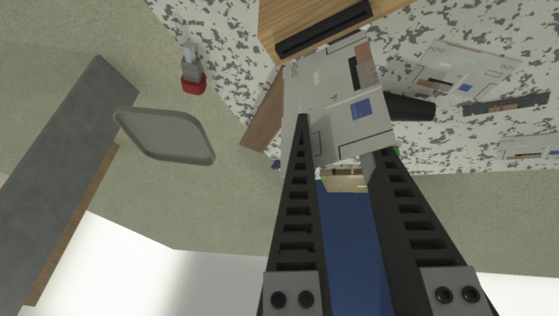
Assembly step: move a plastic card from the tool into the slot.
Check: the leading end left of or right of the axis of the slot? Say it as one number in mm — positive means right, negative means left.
-2
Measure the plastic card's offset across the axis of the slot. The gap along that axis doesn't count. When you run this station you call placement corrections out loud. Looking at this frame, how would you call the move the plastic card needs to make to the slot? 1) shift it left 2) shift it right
2
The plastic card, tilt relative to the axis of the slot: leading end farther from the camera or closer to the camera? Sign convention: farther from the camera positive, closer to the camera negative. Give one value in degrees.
1
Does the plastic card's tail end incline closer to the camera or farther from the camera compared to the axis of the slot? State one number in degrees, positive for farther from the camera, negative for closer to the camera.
-1
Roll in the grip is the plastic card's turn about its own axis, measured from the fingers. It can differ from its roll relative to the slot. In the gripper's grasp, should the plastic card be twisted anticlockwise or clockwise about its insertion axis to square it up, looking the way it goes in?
Clockwise
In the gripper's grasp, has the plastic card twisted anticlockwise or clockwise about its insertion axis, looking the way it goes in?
Anticlockwise
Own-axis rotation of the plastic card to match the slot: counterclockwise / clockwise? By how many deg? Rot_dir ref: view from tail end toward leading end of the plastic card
clockwise, 1°
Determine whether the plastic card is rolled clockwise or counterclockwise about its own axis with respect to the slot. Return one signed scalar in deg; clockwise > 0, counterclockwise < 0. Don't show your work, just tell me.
-1
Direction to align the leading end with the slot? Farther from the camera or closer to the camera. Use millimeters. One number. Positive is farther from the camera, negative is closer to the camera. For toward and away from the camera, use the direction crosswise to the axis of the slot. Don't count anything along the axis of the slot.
-5
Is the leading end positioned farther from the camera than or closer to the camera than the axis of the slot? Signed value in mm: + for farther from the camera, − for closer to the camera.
5
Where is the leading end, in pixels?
(321, 50)
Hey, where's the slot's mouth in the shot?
(321, 34)
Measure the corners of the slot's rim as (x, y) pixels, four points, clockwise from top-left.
(281, 52), (365, 11), (366, 14), (283, 54)
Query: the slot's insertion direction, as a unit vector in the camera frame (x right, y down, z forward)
[-0.01, -0.80, 0.60]
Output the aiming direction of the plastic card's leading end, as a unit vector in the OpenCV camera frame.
[0.02, -0.79, 0.61]
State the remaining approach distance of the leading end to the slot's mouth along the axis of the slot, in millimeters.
9 mm
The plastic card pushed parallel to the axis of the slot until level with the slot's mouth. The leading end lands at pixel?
(320, 42)
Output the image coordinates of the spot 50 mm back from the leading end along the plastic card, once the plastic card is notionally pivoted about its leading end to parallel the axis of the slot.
(330, 107)
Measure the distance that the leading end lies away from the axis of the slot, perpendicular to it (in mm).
5 mm
